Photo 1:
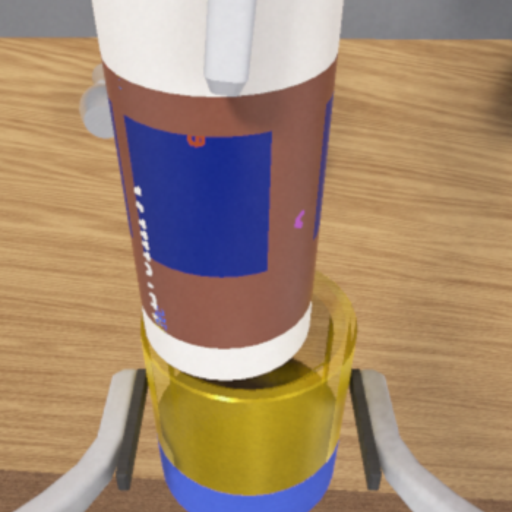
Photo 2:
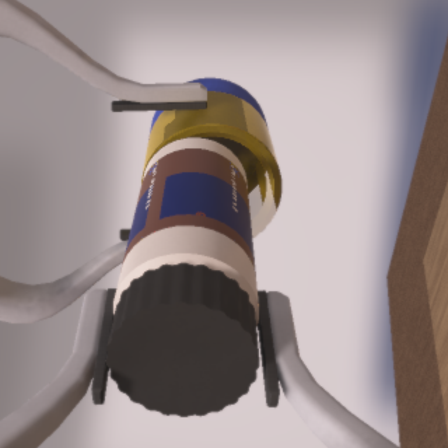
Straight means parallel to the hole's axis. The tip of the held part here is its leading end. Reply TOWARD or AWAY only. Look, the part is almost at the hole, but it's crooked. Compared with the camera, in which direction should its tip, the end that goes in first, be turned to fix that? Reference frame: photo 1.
TOWARD

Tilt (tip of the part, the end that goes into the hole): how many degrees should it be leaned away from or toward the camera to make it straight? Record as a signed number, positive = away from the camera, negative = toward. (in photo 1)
-2°

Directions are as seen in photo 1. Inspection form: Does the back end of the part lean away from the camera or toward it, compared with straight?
The back end leans 2° toward the camera.

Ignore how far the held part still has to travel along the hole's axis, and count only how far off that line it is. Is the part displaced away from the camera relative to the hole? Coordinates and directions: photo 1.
No

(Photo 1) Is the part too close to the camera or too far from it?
Too close

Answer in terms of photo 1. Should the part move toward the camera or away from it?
away

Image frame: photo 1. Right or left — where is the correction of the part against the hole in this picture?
Right
